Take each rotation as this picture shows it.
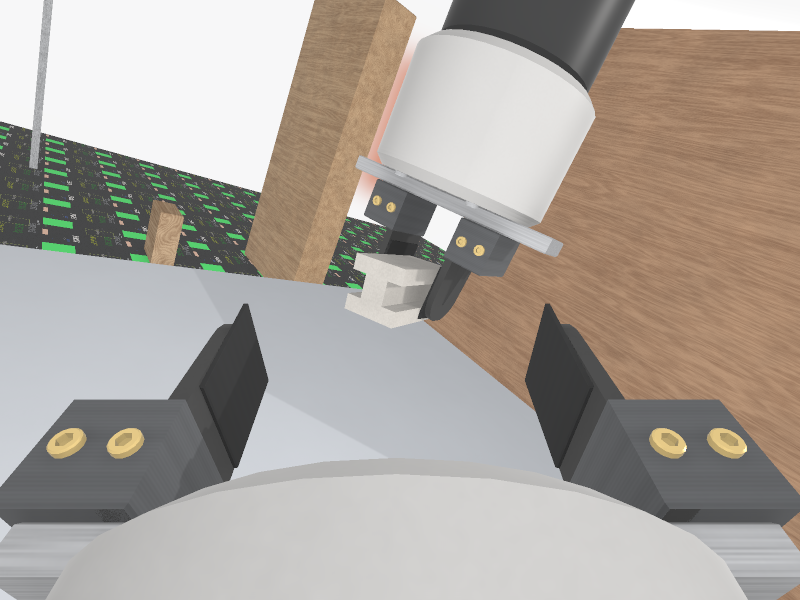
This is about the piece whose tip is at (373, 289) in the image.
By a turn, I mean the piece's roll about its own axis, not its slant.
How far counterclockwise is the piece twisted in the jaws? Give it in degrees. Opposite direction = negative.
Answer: 9
